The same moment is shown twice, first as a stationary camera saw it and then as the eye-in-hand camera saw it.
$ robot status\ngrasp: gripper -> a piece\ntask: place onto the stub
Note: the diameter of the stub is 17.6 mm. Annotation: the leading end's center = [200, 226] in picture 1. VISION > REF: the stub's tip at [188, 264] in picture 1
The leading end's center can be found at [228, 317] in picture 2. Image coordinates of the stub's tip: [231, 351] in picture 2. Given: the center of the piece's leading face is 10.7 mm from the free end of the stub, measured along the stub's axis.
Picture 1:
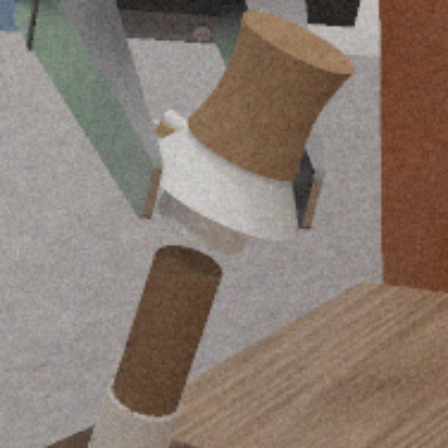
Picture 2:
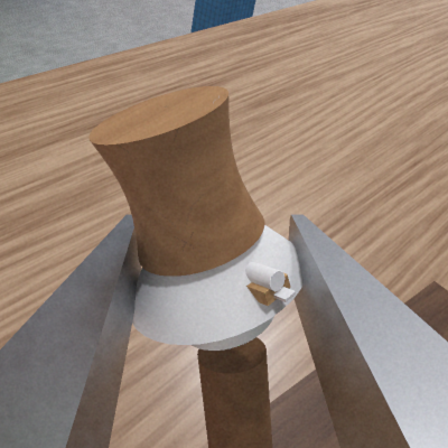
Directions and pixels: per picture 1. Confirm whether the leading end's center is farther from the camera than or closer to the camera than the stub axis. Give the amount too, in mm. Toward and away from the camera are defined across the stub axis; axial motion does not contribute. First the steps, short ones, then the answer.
Picture 1: leading end at [200, 226], stub at [188, 264]
Picture 2: leading end at [228, 317], stub at [231, 351]
Let g be the gap along the axis, d the offset away from picture 1's camera, and s the offset to the right in picture 1
s ≈ -0.2 mm
In picture 1 it looks 9.8 mm out along the axis: 0.88 g + 0.48 d = 9.8
In picture 2 it looks 8.2 mm out along the axis: 0.81 g - 0.55 d + 0.2 s = 8.2
Solving: g = 10.7 mm, d = 0.8 mm
Answer: farther, 0.8 mm
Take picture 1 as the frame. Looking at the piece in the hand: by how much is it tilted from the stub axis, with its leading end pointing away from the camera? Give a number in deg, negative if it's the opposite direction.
-8
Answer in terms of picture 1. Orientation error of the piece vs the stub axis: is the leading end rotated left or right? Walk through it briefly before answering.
Leading end at [200, 226]
50 mm back along its center line: [292, 54]
If it were straight, that would be at [258, 50]
The difference has a component of 33.9 px right
At about 4.22 px/mm, that's 33.9 / 4.22 = 8.0 mm
Its rear end leans asin(8.0 / 50) = 9° that way, so its leading end points left
Answer: left
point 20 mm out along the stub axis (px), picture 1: [210, 197]
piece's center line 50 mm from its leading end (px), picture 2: [163, 129]
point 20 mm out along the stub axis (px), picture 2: [225, 282]
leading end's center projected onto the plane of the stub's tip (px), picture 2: [231, 353]
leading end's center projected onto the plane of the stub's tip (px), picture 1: [188, 262]
